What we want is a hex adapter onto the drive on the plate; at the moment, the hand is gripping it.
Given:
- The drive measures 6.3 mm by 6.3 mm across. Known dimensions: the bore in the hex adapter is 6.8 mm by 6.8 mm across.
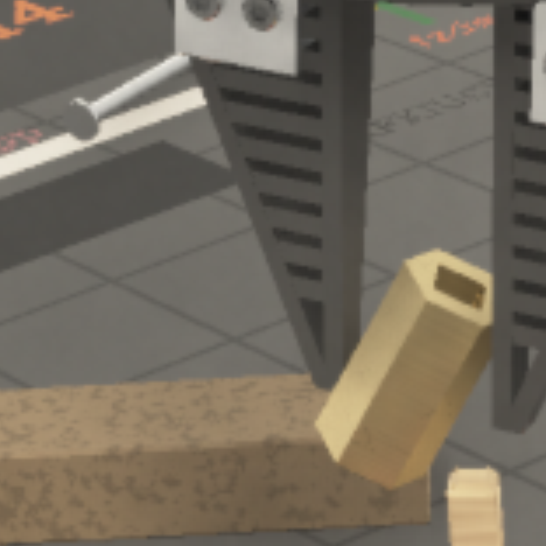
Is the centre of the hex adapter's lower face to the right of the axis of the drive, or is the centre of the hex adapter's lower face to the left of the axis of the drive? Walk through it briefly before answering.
Lower end at (368, 451), drive at (472, 475)
Gap along the axis ≈ 3.8 mm
Pushed straight on, it lands at (371, 478)
Its miss has a component of 100.8 px to the left
Scale that way ≈ 7.82 px/mm
Offset = 100.8 / 7.82 = 12.9 mm
Final answer: left
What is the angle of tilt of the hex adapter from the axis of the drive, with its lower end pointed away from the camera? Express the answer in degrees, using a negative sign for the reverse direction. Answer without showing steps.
9
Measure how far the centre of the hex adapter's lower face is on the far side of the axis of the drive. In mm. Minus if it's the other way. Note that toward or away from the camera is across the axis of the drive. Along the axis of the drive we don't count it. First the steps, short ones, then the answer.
Lower end at (368, 451), drive at (472, 475)
Gap along the axis ≈ 3.8 mm
Pushed straight on, it lands at (371, 478)
Its miss has a component of 4.3 px further from the camera
Scale that way ≈ 3.51 px/mm
Offset = 4.3 / 3.51 = 1.2 mm
Final answer: 1.2
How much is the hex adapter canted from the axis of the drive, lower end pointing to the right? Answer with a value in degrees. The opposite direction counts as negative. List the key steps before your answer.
Lower end at (368, 451)
20 mm back along its center line: (435, 331)
If it were straight, that would be at (356, 308)
The difference has a component of 76.9 px to the right
At about 7.92 px/mm, that's 76.9 / 7.92 = 9.7 mm
Its top leans asin(9.7 / 20) = 29° that way, so its lower end points to the left
Final answer: -29
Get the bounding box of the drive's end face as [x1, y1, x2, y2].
[450, 466, 493, 485]
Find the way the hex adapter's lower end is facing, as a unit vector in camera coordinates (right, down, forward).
[-0.38, 0.82, 0.43]
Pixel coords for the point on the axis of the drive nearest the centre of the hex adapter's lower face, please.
(469, 448)
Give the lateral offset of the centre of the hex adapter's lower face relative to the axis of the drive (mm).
12.9 mm
